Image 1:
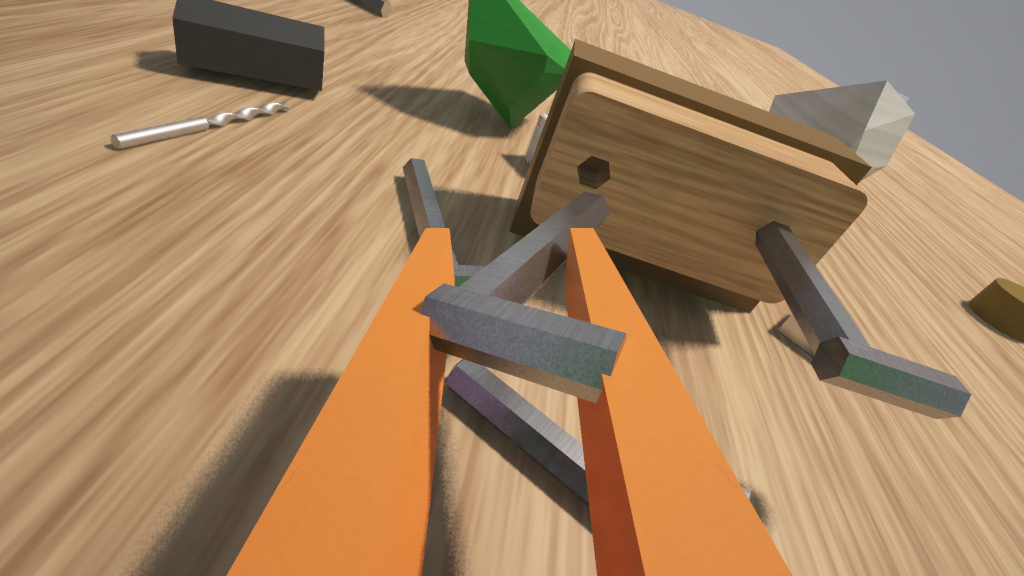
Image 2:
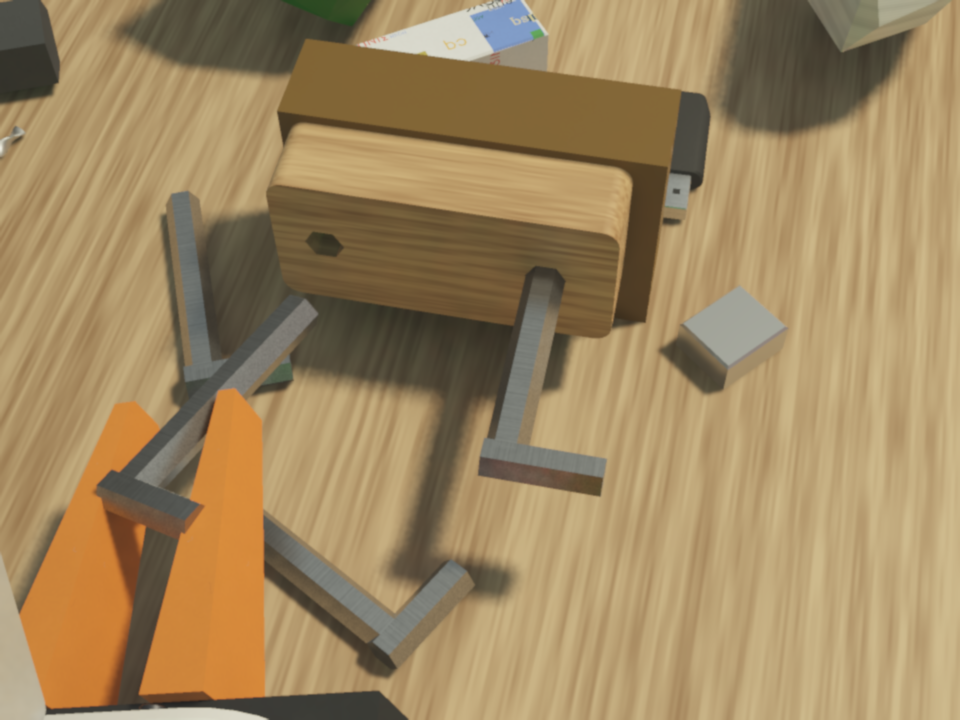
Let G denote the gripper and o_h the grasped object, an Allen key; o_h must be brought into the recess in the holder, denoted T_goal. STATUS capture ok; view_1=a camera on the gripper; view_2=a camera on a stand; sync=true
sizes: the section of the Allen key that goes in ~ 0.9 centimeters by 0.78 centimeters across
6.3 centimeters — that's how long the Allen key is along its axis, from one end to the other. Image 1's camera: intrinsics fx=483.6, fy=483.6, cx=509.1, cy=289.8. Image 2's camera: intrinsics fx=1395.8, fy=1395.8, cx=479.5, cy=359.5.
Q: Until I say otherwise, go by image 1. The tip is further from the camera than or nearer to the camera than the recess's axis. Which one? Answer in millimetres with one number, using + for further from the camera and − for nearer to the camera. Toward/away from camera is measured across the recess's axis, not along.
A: +1
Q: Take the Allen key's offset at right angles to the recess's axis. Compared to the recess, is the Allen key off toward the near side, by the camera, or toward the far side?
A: Toward the far side, 1 mm.
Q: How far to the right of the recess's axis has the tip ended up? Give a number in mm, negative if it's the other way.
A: -1
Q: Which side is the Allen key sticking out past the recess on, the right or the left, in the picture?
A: left
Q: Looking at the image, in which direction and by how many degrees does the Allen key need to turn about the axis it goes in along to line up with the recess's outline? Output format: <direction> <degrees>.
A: clockwise 17
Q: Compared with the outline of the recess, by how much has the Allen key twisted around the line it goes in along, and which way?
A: Anticlockwise, 17°.
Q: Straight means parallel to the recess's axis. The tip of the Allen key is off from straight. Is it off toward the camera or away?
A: away
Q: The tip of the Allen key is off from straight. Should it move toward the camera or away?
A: toward
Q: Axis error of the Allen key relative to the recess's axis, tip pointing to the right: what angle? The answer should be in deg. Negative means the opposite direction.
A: +17
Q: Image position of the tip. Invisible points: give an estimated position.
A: [592, 209]
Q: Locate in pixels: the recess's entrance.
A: [593, 172]
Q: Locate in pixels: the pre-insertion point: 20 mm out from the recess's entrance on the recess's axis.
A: [594, 208]
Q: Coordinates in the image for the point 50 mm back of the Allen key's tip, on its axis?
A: [493, 297]
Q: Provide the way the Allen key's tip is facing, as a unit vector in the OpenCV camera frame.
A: [0.43, -0.39, 0.81]
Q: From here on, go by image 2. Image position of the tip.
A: [304, 308]
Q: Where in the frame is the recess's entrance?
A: [324, 244]
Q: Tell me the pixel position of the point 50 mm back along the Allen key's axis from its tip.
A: [155, 465]
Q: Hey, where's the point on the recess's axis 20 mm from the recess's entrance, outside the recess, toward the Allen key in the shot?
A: [300, 313]
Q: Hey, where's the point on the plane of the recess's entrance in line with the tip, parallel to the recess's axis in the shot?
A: [325, 249]
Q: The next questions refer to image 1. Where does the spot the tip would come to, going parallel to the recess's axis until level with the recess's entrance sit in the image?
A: [591, 178]
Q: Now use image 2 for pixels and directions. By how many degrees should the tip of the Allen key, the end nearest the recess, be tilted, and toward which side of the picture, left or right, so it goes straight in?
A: 21° to the left
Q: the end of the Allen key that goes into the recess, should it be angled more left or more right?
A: left
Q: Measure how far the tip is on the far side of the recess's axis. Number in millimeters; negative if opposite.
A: +2
